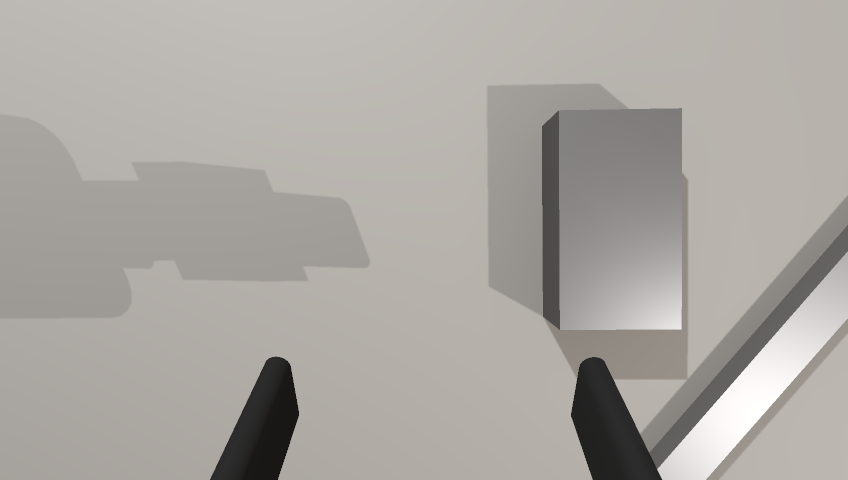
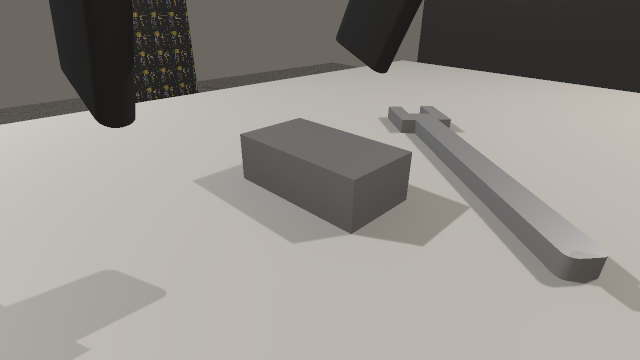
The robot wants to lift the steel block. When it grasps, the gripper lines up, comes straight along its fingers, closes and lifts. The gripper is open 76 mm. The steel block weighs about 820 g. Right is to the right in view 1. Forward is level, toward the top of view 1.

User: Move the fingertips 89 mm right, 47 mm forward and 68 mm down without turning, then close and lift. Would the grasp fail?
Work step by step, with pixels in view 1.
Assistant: Open fingertips: (556, 221) and (742, 220)
Their height above the table: 11 mm
Way in: a finger hits the steel block at (559, 271).
Answer: Yes.

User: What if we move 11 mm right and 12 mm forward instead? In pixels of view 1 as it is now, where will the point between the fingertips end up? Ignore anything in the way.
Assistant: (475, 347)

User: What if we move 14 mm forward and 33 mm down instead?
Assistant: (434, 317)

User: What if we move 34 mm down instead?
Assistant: (434, 355)

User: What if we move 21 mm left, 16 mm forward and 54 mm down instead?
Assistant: (379, 300)
